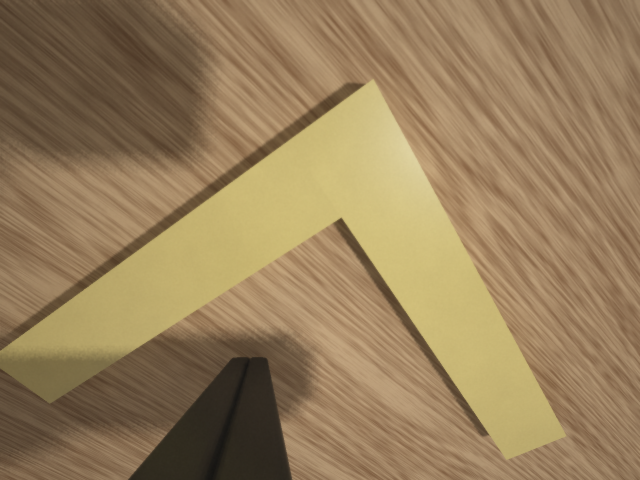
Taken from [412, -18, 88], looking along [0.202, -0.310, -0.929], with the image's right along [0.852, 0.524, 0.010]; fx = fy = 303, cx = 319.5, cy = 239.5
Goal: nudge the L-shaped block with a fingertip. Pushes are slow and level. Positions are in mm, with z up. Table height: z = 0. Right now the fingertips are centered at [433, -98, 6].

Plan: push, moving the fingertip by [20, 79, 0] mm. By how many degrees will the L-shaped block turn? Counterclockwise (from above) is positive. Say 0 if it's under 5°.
0

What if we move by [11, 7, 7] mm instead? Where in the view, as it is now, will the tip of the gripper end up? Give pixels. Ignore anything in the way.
[287, 382]
